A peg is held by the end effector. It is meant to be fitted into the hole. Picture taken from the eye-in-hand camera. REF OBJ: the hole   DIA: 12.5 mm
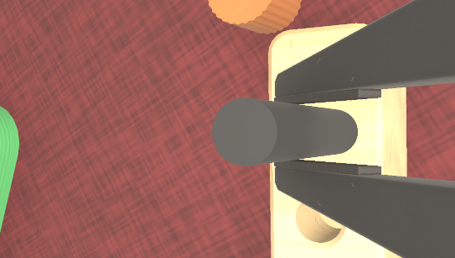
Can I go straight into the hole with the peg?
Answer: No. Move the peg 4.1 mm left and 23.7 mm down in the image. Then guide it straight in.
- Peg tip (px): (334, 131)
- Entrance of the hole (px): (317, 220)
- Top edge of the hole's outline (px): (317, 197)
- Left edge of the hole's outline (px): (293, 218)
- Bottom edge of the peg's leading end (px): (333, 154)
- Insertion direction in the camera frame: [0.55, -0.03, 0.83]
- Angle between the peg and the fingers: 49°
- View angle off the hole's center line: 17°
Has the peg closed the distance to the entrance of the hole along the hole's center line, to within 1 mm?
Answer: Yes
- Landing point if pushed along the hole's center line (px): (334, 131)
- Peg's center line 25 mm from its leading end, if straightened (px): (307, 134)
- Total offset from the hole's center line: 24.0 mm
